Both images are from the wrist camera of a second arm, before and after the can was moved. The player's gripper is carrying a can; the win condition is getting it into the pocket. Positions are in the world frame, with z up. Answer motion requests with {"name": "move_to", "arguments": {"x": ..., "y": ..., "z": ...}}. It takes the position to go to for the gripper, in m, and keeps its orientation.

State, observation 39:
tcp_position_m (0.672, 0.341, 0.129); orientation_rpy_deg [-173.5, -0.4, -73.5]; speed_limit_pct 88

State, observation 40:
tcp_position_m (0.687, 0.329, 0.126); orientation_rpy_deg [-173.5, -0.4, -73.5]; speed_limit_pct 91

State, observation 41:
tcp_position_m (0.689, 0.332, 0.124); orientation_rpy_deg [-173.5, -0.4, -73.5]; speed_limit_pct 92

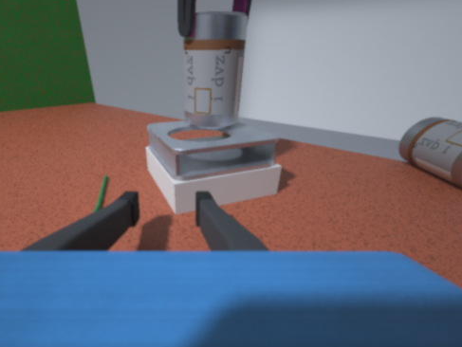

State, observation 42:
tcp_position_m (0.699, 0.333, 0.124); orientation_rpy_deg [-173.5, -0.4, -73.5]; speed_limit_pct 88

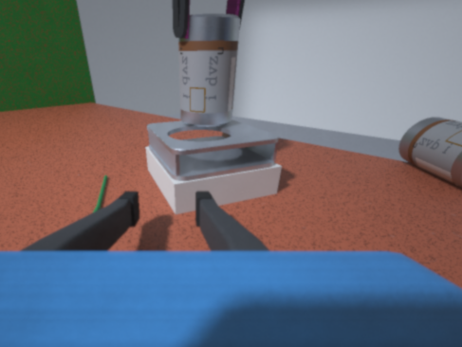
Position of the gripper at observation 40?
(0.687, 0.329, 0.126)
